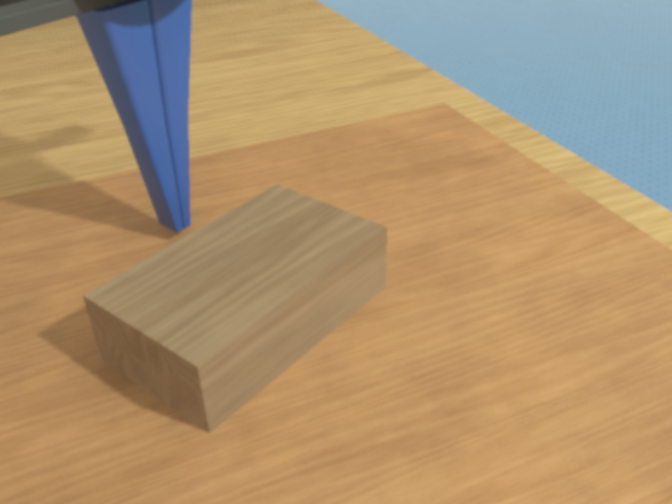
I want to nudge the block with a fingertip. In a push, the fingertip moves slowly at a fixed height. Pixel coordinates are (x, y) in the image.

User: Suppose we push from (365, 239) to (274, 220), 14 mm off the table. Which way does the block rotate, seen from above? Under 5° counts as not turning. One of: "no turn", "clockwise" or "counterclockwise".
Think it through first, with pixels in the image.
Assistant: In the image, it goes mostly left.
The center of mass is at (247, 291).
The push's line passes above the center of mass.
Pushing left, above the center of mass, turns it counterclockwise.
Answer: counterclockwise
